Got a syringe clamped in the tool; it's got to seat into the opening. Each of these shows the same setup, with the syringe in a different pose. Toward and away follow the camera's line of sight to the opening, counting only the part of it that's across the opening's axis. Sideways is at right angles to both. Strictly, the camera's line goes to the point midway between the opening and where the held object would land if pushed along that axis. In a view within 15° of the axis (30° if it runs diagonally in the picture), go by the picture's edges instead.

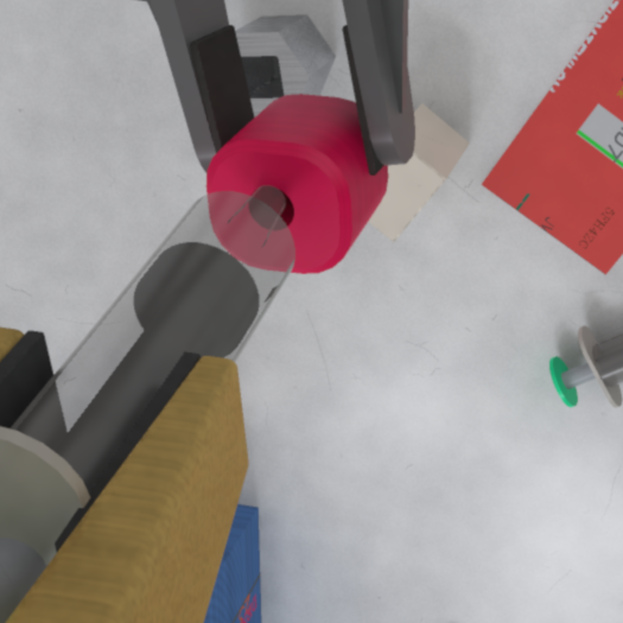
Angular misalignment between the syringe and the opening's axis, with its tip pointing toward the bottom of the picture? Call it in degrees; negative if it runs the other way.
-6

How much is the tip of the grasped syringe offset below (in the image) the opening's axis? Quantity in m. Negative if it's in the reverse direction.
-0.002
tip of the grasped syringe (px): (270, 199)

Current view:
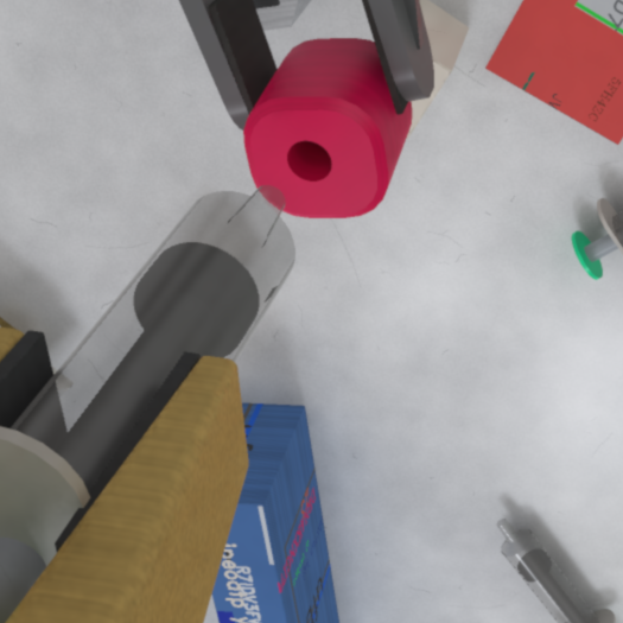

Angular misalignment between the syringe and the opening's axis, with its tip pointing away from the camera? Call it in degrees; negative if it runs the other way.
0

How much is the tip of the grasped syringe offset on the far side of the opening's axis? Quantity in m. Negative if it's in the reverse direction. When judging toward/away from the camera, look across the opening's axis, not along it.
0.002
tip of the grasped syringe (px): (270, 199)

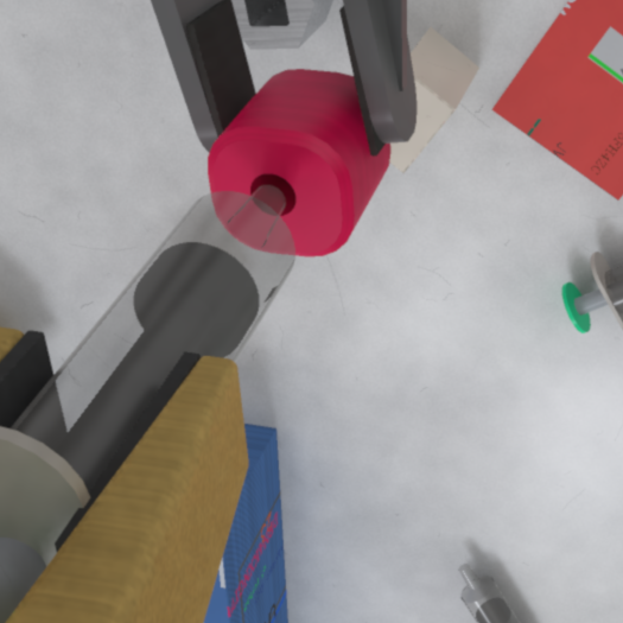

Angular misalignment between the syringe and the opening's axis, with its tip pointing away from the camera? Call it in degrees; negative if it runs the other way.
0

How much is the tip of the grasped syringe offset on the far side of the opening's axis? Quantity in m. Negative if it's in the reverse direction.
0.000
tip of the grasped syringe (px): (270, 199)

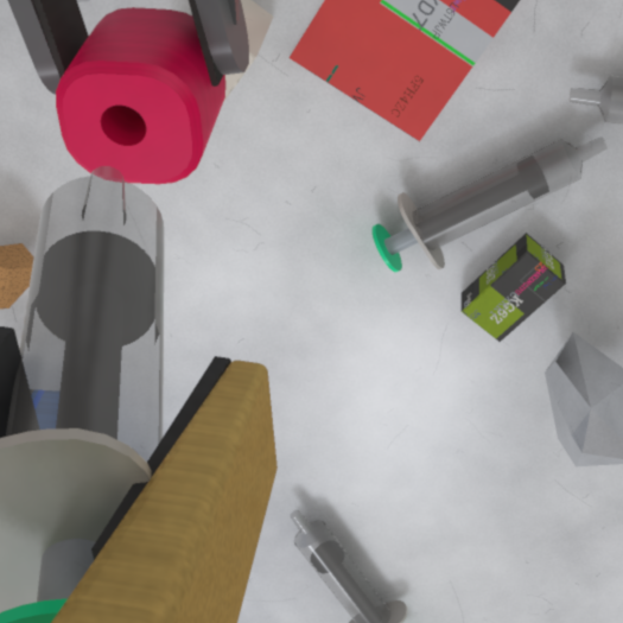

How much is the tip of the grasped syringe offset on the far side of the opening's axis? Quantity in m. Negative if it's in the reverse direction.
-0.001
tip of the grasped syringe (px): (107, 180)

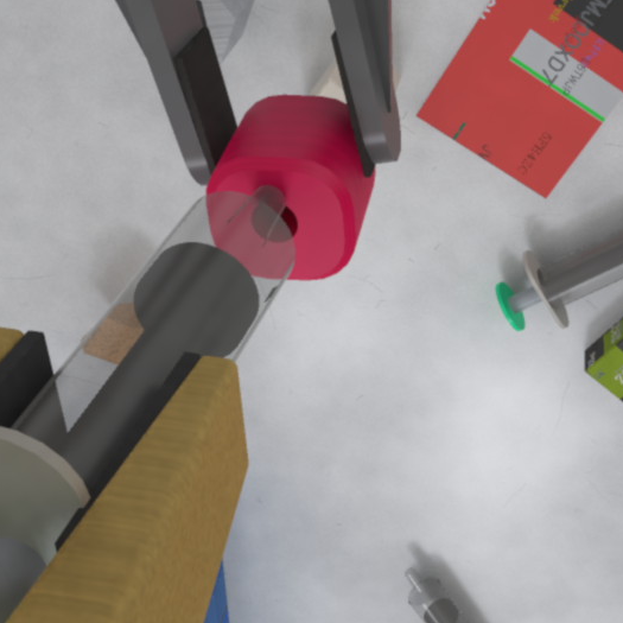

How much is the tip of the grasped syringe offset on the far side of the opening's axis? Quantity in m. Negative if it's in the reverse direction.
-0.004
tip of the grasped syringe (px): (270, 199)

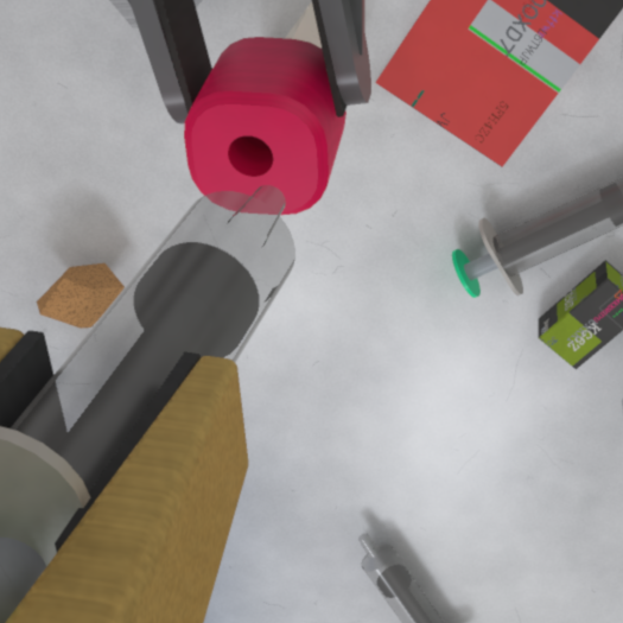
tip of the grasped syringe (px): (270, 199)

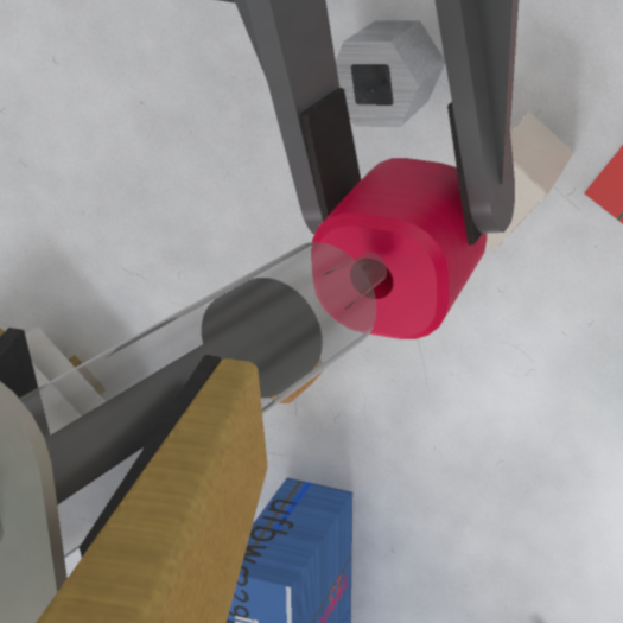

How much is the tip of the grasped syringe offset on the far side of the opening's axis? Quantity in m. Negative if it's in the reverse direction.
-0.004
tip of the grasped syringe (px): (373, 267)

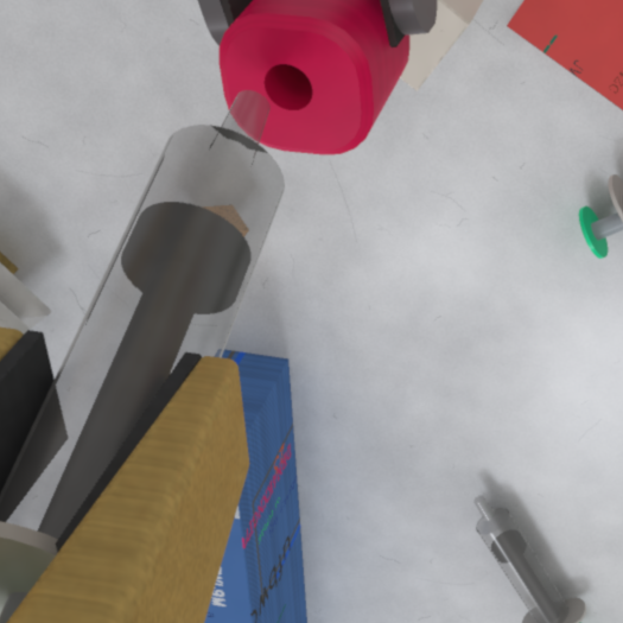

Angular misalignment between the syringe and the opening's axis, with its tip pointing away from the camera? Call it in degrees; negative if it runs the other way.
-13
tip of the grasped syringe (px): (253, 103)
